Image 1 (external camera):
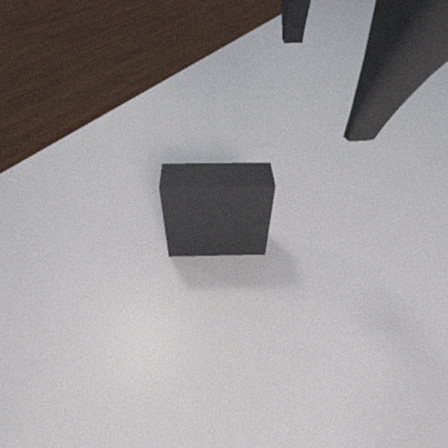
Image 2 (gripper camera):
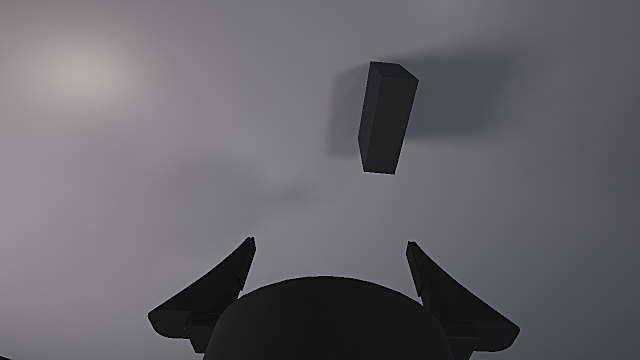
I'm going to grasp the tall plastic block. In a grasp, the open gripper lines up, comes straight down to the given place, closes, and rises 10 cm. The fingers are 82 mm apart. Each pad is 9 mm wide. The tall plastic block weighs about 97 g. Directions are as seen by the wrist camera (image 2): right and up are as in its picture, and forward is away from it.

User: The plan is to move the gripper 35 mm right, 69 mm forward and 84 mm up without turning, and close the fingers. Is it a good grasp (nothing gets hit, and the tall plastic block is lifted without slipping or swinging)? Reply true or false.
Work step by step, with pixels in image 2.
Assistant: Open fingertips: (319, 117) and (424, 117)
Their height above the table: 37 mm
Way in: clear.
The fingers overlap it by 28 mm from their tips.
Width at the pads: 24 mm
Once gripped, the pads press on it head-on.
Weight: about 97 g
Center of mass: (382, 115), 1 mm horizontally from the middle of where it's gripped
The pads can hold that.
Answer: true
